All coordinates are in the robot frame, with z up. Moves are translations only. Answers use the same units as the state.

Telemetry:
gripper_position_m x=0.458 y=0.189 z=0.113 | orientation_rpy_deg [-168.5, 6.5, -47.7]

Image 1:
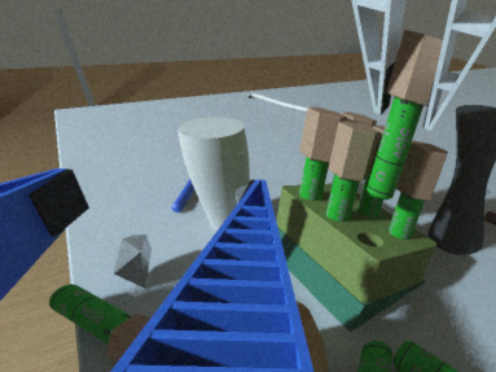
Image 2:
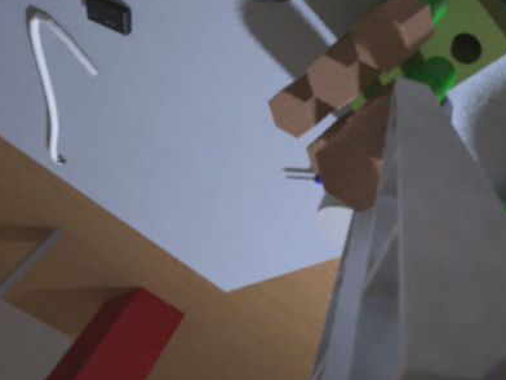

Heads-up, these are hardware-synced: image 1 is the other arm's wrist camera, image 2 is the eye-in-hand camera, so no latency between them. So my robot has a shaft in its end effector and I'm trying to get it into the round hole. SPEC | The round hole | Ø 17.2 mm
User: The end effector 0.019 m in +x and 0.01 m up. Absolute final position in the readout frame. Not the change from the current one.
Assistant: x=0.477 y=0.189 z=0.123
